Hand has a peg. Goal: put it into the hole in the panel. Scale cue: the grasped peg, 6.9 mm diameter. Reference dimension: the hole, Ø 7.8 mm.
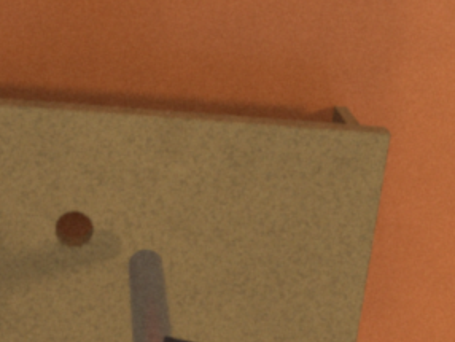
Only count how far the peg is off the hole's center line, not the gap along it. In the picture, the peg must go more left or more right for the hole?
More left
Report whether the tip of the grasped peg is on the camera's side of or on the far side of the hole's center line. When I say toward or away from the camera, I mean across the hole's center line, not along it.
far side
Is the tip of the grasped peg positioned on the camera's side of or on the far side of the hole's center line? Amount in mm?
1.2 mm to the far side
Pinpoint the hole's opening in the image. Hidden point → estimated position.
(74, 229)
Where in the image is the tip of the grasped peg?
(145, 265)
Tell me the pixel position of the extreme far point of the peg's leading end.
(145, 281)
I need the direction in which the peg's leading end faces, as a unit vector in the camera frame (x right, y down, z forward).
[-0.10, -0.40, 0.91]
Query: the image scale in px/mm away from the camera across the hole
4.5
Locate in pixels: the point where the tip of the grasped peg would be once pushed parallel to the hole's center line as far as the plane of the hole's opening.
(142, 234)
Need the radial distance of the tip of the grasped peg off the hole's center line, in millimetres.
14.3
